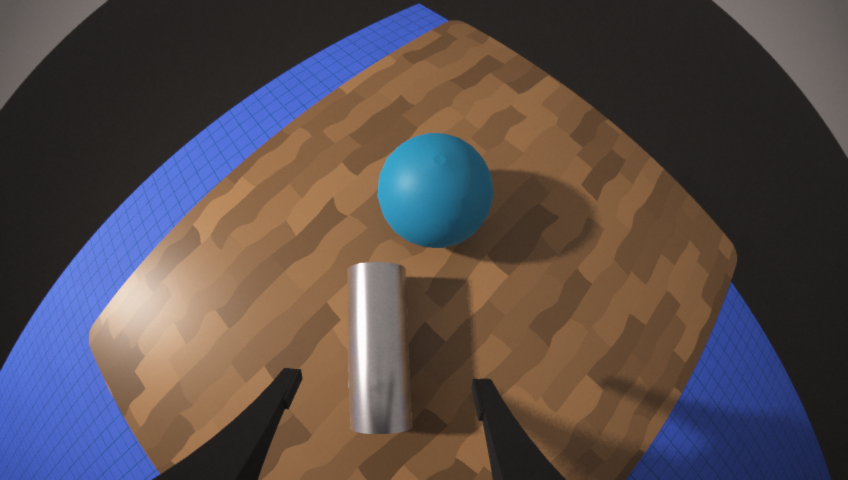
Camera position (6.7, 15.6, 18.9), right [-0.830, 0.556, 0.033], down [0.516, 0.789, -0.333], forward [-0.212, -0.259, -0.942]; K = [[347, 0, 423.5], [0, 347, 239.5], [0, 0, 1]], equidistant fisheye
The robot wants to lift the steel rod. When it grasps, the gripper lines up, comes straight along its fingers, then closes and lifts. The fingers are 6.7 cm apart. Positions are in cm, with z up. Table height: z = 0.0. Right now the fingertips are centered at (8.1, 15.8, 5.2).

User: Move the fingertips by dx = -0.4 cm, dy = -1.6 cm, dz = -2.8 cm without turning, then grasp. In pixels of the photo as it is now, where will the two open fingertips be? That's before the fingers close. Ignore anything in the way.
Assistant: (309, 339) and (449, 347)

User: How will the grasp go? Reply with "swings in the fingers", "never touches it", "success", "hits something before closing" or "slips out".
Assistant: slips out
